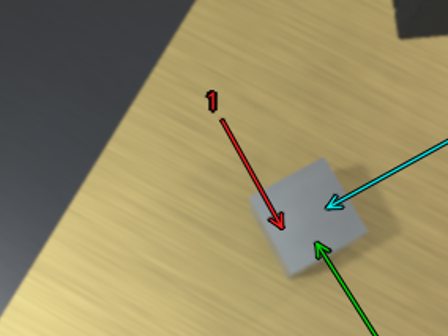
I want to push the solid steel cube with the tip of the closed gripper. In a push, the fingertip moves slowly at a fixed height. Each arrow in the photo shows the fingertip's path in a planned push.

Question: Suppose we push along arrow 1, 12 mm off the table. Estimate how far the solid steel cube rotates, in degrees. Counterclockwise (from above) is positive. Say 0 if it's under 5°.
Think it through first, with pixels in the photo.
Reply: The push goes from [222, 120] to [281, 227].
In the photo, it goes mostly down.
The center of mass is at [305, 220].
The push's line passes left of the center of mass.
Pushing down, left of the center of mass, turns it counterclockwise.
Answer: 42
